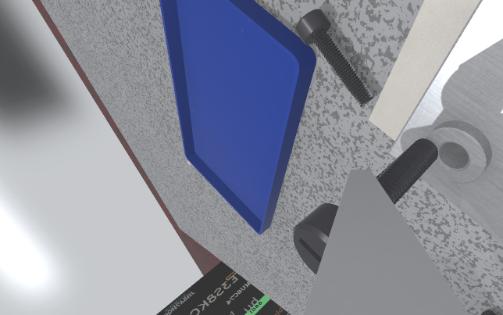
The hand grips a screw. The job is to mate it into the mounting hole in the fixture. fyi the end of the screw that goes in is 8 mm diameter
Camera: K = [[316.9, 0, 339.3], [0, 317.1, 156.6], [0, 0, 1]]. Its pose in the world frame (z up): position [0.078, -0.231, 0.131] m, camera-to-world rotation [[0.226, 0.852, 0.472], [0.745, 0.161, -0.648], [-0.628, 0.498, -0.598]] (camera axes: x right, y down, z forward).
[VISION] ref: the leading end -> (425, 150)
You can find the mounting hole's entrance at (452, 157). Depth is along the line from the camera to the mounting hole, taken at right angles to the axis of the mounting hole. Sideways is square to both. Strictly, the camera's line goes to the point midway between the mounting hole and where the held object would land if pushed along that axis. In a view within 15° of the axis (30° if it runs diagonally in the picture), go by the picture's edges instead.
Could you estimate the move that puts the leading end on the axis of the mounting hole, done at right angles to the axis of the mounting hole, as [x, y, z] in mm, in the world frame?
[2.7, 6.4, 0.0]
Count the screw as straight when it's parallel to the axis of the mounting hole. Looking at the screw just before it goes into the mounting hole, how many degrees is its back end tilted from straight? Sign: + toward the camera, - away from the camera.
+2°
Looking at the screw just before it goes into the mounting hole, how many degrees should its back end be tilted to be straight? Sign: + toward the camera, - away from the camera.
-2°
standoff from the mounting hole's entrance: 3 mm
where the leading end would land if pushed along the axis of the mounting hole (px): (430, 145)
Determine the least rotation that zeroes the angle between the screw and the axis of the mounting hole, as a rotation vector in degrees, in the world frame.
[0, 2, 0]
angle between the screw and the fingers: 39 deg
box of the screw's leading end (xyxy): [413, 138, 438, 161]
